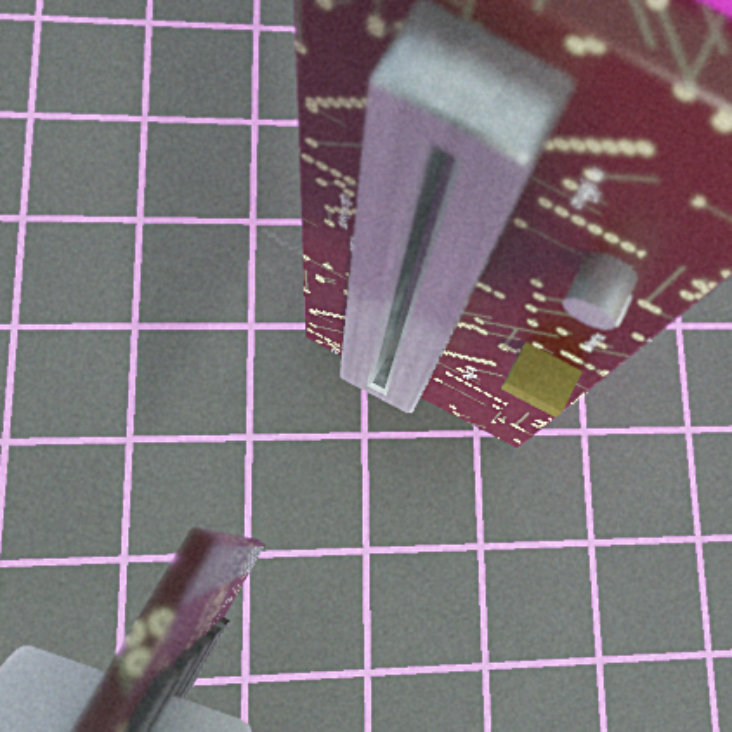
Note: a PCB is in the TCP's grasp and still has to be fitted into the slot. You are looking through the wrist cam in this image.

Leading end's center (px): (243, 538)
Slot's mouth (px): (397, 312)
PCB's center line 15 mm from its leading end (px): (156, 689)
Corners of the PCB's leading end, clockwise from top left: (196, 526), (254, 538), (265, 543), (220, 539)
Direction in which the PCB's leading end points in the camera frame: [0.46, -0.85, 0.27]
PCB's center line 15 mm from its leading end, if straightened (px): (157, 691)
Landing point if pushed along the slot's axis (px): (382, 292)

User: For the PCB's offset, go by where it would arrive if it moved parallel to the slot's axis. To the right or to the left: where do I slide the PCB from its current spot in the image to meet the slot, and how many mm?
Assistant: To the right, 2.4 mm

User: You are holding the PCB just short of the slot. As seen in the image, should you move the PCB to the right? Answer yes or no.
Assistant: Yes

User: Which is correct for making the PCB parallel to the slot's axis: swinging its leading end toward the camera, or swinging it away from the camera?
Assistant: Away

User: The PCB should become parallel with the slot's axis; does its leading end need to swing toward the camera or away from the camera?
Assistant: Away

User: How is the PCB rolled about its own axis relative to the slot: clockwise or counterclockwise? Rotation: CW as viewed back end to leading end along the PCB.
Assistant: Clockwise

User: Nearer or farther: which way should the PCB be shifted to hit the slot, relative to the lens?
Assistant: Farther
